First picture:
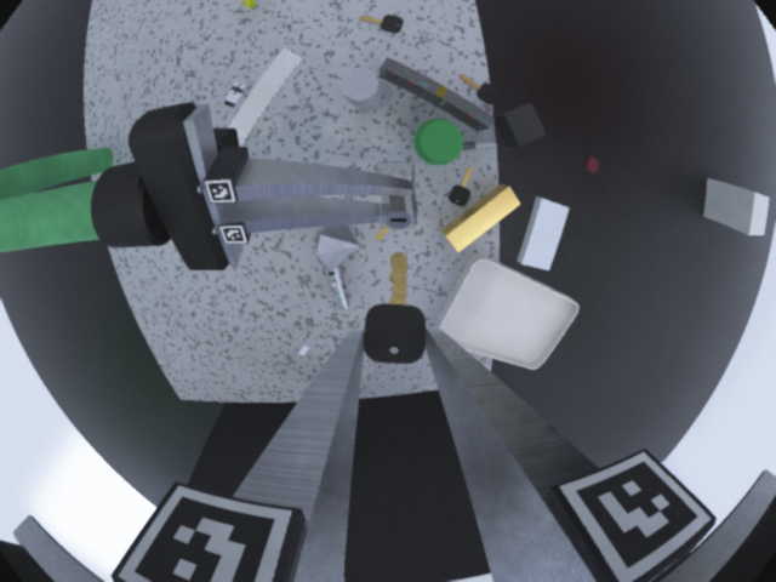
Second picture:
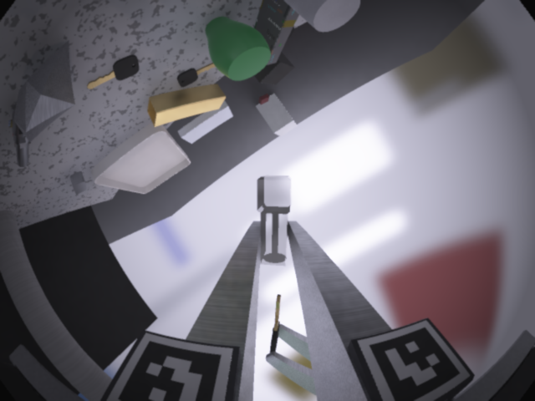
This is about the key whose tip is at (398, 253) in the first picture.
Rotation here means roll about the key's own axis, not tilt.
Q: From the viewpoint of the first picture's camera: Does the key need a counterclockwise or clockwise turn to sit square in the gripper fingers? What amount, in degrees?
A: 0°
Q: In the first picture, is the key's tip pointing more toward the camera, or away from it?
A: Away
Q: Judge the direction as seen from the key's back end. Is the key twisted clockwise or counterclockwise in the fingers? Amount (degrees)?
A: 0°
